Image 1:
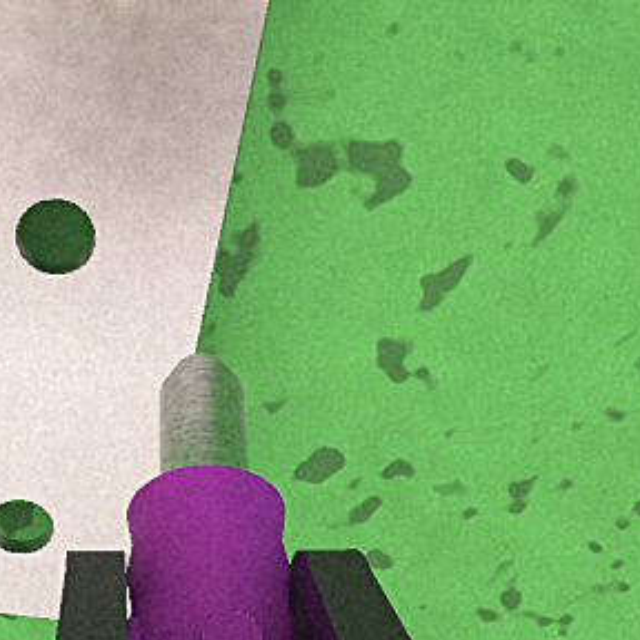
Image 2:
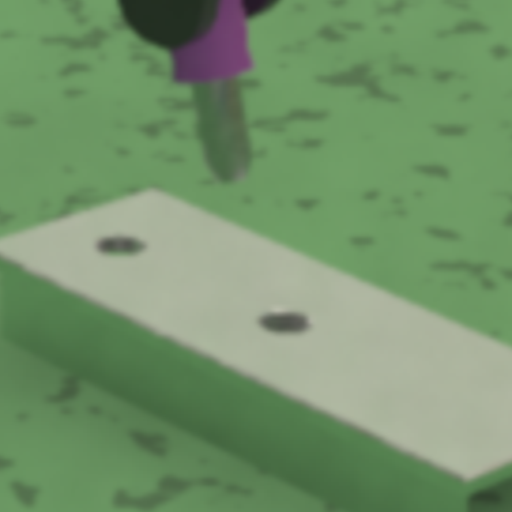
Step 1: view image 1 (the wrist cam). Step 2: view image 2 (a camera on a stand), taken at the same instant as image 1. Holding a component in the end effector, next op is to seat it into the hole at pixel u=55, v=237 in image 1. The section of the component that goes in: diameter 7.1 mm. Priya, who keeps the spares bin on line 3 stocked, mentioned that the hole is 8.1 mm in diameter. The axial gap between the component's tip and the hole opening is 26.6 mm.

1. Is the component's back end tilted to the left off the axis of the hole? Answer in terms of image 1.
Yes
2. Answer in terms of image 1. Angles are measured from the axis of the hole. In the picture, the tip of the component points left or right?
right
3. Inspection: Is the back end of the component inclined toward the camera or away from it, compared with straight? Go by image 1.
The back end is inclined 16° away from the camera.
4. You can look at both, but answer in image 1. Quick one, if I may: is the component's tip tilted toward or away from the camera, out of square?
Toward
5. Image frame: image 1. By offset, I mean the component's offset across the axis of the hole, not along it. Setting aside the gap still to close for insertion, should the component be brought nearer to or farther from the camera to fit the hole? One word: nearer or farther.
nearer
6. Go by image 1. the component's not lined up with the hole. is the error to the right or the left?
to the right
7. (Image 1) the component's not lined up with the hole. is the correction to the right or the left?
to the left
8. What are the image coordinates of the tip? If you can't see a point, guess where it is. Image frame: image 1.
(200, 371)
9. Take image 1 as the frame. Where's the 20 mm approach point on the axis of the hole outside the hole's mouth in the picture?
(47, 325)
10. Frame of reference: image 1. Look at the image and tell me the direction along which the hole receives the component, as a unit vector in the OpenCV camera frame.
[0.00, -0.59, 0.81]
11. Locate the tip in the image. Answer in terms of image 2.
(232, 179)
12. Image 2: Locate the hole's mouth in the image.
(285, 322)
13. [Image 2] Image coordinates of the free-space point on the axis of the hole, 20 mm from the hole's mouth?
(291, 198)
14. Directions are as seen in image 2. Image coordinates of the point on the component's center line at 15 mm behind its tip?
(214, 77)
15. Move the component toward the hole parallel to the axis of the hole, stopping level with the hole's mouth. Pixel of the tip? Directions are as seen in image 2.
(225, 347)
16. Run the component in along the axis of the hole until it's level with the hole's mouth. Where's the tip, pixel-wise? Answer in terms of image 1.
(184, 247)
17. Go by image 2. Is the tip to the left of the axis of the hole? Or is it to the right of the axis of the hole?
Left
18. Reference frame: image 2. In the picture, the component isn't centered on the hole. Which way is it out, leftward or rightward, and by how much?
Leftward, 8.7 mm
